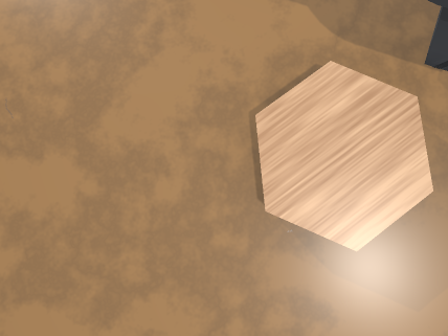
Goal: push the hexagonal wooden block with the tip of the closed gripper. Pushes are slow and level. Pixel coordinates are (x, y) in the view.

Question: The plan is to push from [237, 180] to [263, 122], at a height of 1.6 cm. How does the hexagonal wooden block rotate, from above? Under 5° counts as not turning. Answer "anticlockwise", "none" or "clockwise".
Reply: clockwise
